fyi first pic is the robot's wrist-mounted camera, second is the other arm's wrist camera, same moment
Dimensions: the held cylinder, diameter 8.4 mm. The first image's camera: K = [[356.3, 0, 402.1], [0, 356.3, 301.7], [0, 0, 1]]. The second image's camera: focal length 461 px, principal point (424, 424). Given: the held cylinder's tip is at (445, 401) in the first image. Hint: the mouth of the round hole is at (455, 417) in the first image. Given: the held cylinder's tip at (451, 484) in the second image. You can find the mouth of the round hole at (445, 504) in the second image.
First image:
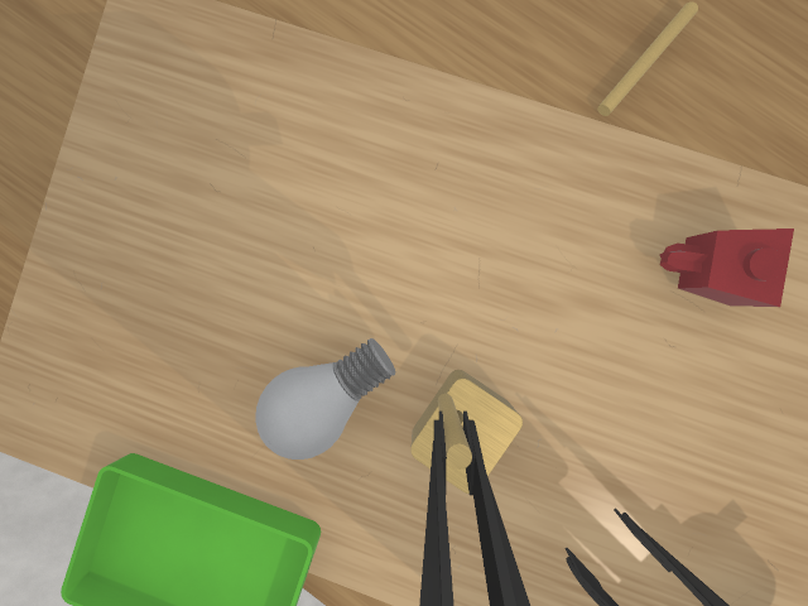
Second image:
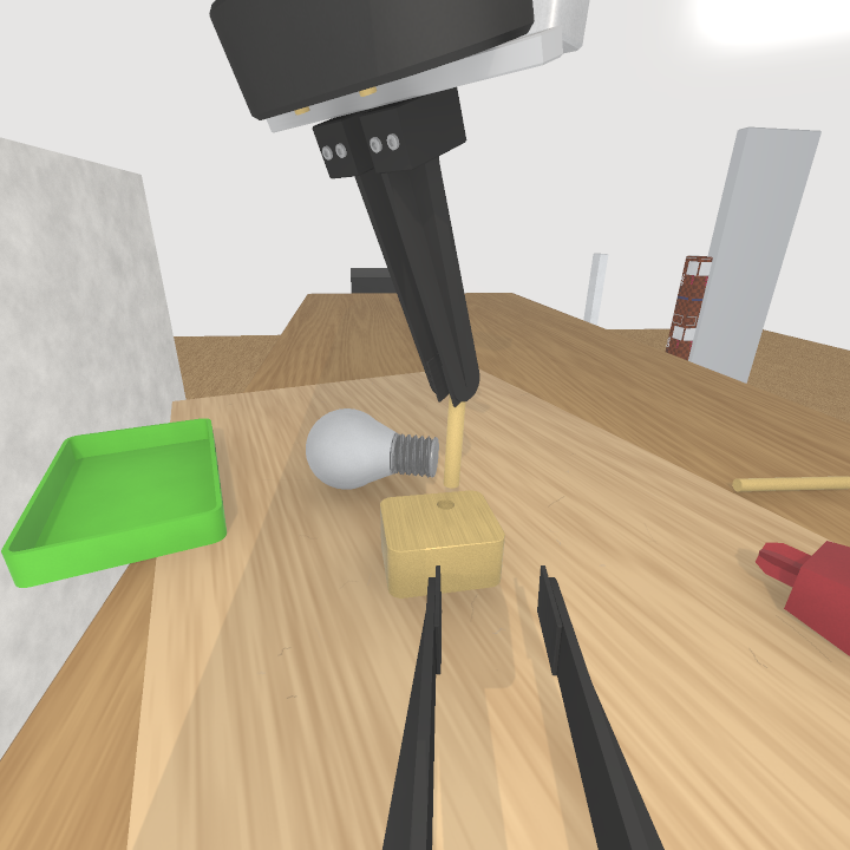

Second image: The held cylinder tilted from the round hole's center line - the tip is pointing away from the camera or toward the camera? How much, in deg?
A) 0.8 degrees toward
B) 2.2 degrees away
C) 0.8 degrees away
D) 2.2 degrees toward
D
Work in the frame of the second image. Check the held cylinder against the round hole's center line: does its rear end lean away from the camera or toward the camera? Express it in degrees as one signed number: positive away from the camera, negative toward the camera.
+2.2
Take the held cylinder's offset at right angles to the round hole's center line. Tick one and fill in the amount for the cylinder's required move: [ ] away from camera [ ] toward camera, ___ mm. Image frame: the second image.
Toward camera, 12.1 mm
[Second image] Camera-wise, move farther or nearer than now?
Nearer
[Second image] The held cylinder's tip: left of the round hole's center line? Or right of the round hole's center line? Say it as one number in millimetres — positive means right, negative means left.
+2.4
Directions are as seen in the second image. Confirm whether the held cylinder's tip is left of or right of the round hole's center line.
right
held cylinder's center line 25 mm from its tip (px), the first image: (448, 413)
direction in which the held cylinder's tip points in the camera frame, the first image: [0.06, 0.04, 1.00]
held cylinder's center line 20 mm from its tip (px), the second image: (453, 449)
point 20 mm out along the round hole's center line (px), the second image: (447, 469)
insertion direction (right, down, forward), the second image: [-0.01, 0.92, 0.39]
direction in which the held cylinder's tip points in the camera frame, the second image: [-0.04, 0.93, 0.35]
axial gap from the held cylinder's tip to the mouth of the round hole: 4.9 mm
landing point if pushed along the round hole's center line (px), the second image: (450, 492)
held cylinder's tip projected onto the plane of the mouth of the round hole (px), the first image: (444, 398)
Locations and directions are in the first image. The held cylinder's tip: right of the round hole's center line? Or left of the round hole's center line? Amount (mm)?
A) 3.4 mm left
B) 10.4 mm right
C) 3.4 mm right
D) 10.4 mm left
A
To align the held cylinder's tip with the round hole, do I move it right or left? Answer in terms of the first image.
right
